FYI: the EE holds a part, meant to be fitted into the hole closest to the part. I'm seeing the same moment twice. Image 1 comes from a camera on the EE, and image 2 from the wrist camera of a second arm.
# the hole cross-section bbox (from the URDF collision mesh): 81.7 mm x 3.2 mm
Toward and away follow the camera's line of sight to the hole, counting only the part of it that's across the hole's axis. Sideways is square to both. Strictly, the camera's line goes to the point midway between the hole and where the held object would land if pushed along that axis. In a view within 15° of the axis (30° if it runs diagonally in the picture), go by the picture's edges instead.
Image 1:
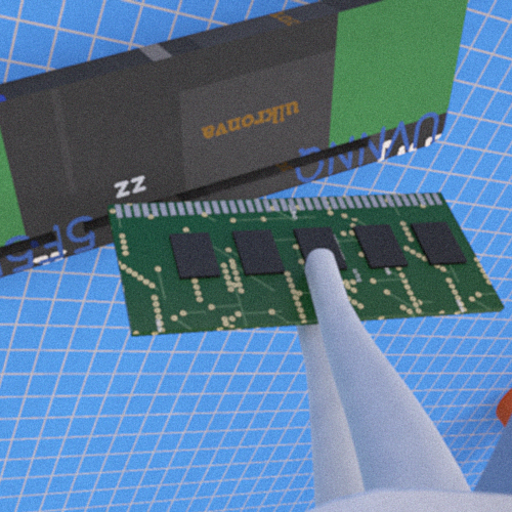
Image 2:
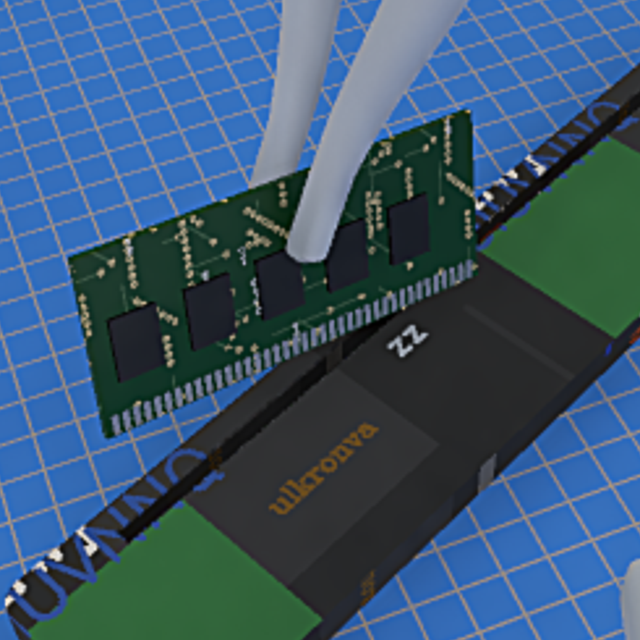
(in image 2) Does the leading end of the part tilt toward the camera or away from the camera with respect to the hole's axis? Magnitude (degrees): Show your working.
If it were straight, the part would be seen about 39° from end-on
It's seen about 59° from end-on
Its tail end leans 59 - 39 = 20° away from the camera, so its leading end points toward the camera
Answer: 20° toward
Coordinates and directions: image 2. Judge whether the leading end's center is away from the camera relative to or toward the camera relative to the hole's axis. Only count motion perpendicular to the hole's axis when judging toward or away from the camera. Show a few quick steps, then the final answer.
Image 2: leading end at x=303, y=350, hole at x=281, y=402
Image 1: leading end at x=279, y=199, hole at x=232, y=183
Let g be the gap along the axis, d the offset away from image 2's camera, and s the offset to the right in image 2
s ≈ 4.8 mm
In image 2 it looks 8.7 mm out along the axis: 0.59 g + 0.8 d - 0.01 s = 8.7
In image 1 it looks -4.8 mm across the axis (down is positive): 0.98 d + 0.22 s = -4.8
Solving: g = 22.9 mm, d = -6.0 mm
Answer: Toward
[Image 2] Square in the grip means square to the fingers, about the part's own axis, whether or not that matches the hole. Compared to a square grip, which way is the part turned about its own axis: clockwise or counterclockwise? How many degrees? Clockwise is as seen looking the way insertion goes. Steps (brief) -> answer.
Across its leading end, its midline runs from x=115, y=434 to x=467, y=277
Square in the fingers, that would run from x=118, y=437 to x=463, y=275
So it's rolled about 2° clockwise
Answer: 2° clockwise
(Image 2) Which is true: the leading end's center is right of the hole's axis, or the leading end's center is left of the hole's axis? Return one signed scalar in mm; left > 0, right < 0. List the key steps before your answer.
Leading end at x=303, y=350, hole at x=281, y=402
Gap along the axis ≈ 22.8 mm
Pushed straight in, it lands at x=308, y=425
Its miss has a component of 24.8 px right
Scale that way ≈ 5.22 px/mm
Offset = 24.8 / 5.22 = 4.8 mm
Answer: -4.8
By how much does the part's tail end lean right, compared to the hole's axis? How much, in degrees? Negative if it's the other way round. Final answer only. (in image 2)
-2
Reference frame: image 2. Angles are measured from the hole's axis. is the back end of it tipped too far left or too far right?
left
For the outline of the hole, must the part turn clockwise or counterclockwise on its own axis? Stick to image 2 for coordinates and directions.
Counterclockwise
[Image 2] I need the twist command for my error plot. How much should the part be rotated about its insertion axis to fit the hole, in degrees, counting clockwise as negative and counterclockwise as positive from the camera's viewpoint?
9°
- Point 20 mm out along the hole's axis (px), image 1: x=271, y=221
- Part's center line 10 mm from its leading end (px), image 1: x=292, y=233
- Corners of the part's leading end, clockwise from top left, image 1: x=116, y=203, x=433, y=191, x=430, y=196, x=115, y=208
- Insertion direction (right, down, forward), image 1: [-0.32, -0.56, 0.77]
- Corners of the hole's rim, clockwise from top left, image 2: x=118, y=530, x=414, y=280, x=426, y=288, x=130, y=540
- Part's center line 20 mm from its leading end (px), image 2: x=292, y=249
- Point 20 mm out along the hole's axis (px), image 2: x=275, y=336
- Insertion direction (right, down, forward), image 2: [0.05, 0.62, 0.78]
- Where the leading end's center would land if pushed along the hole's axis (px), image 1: x=233, y=157
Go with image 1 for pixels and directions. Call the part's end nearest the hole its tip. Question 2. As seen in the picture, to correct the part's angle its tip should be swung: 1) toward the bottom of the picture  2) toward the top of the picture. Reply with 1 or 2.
1
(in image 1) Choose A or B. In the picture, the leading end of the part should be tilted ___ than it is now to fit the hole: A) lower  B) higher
A
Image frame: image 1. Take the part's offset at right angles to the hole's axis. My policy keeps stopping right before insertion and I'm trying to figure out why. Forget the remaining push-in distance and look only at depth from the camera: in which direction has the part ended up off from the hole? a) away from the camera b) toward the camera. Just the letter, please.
b
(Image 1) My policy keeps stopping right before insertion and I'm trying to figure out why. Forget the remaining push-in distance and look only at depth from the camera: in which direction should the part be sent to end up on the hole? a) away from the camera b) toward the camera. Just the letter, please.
a
